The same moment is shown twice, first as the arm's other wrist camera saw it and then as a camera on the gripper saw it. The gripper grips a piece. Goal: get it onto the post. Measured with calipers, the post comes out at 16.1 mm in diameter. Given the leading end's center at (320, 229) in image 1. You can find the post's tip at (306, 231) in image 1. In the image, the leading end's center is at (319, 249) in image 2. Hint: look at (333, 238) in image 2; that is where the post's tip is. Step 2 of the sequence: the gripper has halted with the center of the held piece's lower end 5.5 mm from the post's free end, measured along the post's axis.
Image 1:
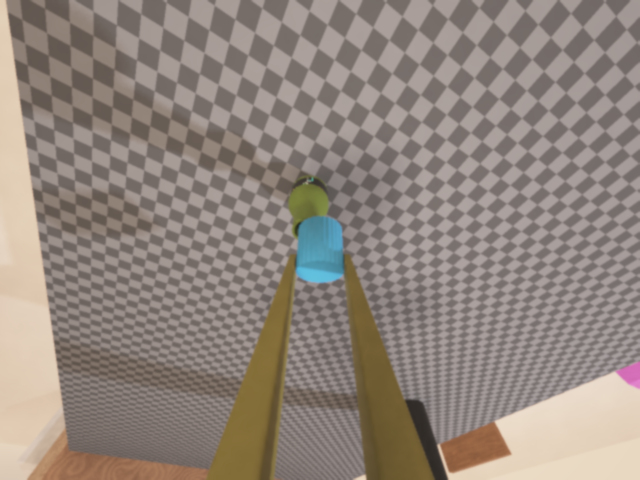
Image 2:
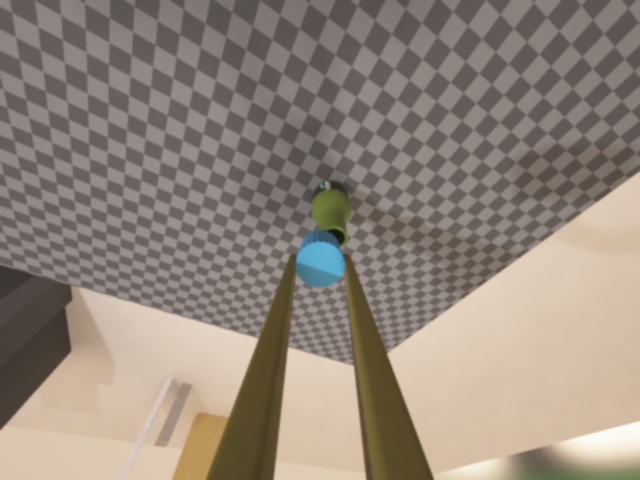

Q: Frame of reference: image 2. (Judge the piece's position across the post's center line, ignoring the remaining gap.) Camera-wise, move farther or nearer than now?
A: Nearer
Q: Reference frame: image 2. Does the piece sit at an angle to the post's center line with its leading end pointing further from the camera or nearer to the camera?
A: Further
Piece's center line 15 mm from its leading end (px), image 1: (320, 254)
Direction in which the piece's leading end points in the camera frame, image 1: [0.01, -0.82, 0.57]
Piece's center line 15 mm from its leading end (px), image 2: (319, 258)
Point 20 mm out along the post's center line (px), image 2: (335, 261)
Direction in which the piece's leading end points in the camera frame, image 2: [-0.01, -0.24, 0.97]
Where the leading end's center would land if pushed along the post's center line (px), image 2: (319, 244)
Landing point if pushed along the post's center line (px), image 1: (320, 224)
